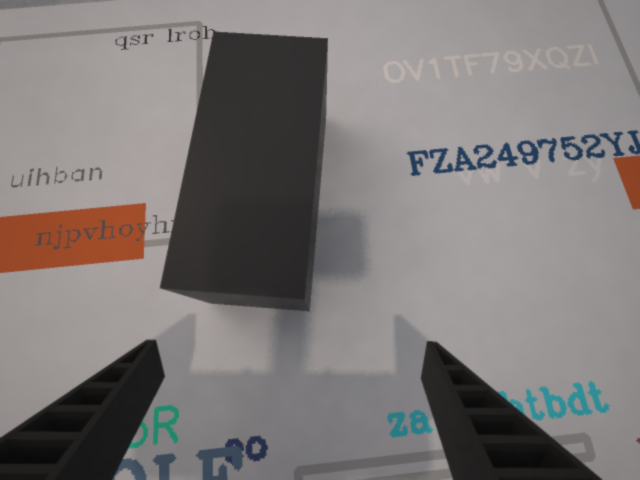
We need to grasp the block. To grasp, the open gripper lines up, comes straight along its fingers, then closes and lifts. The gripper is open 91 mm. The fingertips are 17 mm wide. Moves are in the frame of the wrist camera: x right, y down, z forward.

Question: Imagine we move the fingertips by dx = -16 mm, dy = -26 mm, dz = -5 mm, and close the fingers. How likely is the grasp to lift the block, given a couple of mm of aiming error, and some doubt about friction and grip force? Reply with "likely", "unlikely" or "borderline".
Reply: borderline

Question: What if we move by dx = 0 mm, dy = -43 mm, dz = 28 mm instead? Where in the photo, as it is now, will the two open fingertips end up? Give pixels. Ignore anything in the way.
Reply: [191, 236] and [403, 237]

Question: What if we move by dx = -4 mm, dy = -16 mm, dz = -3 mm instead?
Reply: [145, 314] and [415, 316]

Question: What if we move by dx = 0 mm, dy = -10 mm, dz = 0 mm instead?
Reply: [160, 331] and [423, 332]

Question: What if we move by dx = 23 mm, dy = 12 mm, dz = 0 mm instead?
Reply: [226, 393] and [489, 395]

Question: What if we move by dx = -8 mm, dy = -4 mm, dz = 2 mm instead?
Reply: [139, 346] and [399, 348]

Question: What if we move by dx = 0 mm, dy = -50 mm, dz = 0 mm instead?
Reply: [160, 213] and [423, 215]

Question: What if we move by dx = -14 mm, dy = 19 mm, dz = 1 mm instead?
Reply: [122, 412] and [381, 414]

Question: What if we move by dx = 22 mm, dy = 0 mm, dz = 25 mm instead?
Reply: [239, 337] and [456, 339]
